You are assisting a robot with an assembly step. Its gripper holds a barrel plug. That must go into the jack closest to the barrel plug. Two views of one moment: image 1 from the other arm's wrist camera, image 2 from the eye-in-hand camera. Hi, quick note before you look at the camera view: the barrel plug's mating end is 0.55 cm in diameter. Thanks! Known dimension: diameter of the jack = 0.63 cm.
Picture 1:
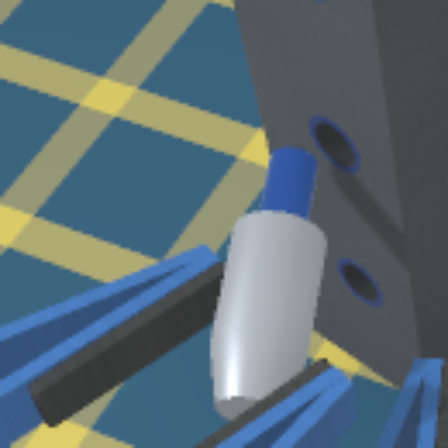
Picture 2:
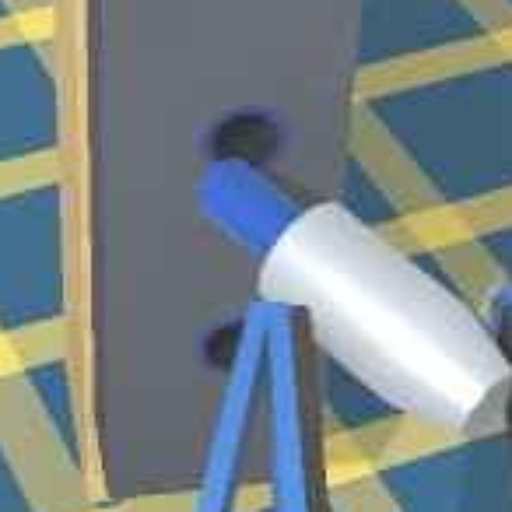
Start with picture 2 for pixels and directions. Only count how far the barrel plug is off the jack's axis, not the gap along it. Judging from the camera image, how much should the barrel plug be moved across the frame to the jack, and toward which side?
3.6 mm toward the right

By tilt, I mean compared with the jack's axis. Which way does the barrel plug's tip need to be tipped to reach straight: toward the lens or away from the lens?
Away from the lens, by 17°.

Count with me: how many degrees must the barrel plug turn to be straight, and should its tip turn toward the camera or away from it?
17 degrees, away from the camera.

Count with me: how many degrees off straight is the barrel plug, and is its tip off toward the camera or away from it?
17 degrees, toward the camera.

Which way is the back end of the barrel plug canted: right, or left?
It's canted right.

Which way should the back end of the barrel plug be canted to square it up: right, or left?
It should be canted left.

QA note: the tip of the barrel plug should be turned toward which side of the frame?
Right
